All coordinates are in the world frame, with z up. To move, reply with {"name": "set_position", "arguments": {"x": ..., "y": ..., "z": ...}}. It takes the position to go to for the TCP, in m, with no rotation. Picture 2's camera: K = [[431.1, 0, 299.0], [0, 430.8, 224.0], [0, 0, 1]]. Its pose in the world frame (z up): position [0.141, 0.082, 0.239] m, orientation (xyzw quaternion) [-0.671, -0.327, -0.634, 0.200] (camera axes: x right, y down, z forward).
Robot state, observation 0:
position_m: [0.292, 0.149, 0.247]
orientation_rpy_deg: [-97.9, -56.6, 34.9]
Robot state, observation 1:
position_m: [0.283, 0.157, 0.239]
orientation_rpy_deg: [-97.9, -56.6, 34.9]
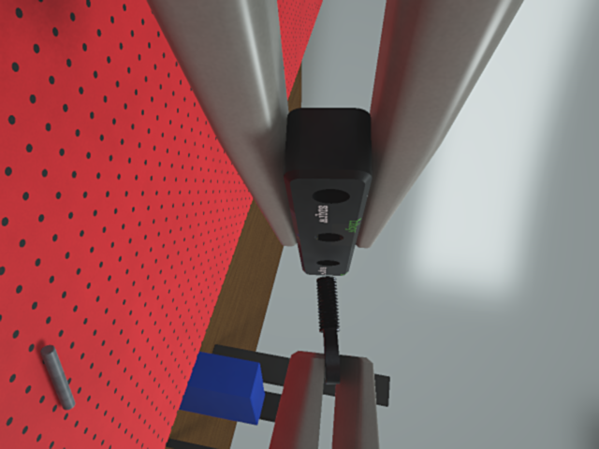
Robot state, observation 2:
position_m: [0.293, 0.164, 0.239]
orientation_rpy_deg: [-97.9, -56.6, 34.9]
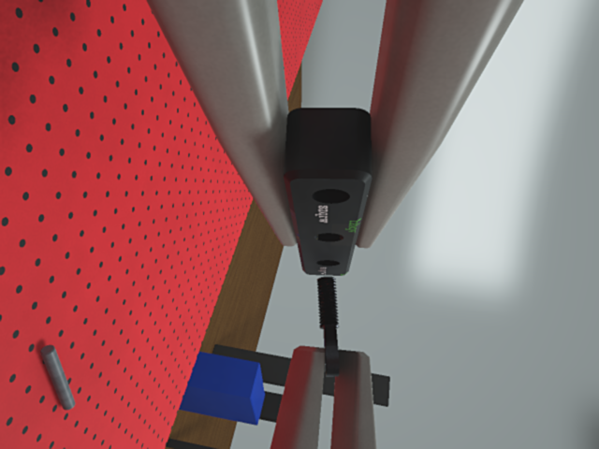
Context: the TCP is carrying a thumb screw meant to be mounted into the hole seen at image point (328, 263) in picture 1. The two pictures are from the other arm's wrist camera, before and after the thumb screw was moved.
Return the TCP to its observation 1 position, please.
{"name": "set_position", "arguments": {"x": 0.283, "y": 0.157, "z": 0.239}}
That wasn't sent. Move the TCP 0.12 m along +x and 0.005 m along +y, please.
{"name": "set_position", "arguments": {"x": 0.413, "y": 0.169, "z": 0.239}}
